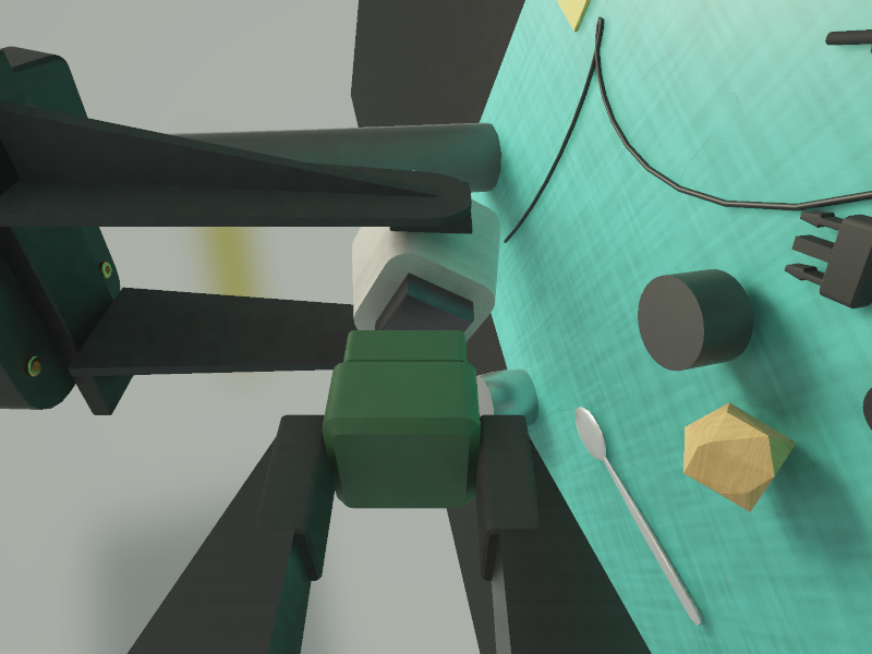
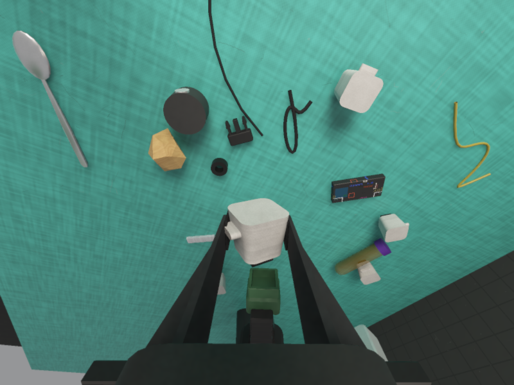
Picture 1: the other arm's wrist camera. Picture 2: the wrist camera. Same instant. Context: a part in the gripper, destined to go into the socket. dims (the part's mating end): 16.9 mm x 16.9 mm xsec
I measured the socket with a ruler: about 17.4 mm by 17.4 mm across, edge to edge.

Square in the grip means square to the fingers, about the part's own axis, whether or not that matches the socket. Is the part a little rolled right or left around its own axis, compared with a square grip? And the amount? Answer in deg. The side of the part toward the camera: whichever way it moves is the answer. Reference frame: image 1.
27 deg right
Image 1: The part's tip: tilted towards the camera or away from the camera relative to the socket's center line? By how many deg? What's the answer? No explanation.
0 deg
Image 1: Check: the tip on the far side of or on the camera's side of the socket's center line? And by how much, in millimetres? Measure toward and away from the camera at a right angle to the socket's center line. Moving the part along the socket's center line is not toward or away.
5 mm to the far side
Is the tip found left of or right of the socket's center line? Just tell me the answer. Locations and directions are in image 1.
Right
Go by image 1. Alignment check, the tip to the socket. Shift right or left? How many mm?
3 mm left
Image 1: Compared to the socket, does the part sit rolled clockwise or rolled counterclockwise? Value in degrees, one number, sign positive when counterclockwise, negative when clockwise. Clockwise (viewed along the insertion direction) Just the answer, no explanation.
30
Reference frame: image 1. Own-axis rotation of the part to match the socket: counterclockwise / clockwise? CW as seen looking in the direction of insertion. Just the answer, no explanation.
Clockwise
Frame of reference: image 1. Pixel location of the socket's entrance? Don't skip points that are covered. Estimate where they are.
(408, 369)
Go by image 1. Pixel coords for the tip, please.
(422, 332)
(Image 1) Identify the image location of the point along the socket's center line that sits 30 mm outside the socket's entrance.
(413, 278)
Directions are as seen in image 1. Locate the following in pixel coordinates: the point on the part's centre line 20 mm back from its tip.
(424, 279)
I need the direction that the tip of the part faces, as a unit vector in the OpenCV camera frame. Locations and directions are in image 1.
[0.00, 0.66, -0.75]
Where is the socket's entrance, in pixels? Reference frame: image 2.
(263, 277)
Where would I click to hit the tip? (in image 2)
(257, 257)
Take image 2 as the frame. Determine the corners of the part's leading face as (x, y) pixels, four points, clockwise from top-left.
(242, 254), (261, 248), (272, 260), (252, 267)
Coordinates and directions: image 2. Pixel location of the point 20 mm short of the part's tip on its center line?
(257, 233)
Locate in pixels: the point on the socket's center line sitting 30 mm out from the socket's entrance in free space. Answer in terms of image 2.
(264, 243)
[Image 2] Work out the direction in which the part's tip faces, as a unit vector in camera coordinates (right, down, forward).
[0.00, 0.93, 0.36]
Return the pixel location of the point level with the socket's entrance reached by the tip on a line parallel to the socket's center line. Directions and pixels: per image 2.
(257, 275)
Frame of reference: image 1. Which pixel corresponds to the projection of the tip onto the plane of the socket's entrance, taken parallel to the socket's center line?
(421, 386)
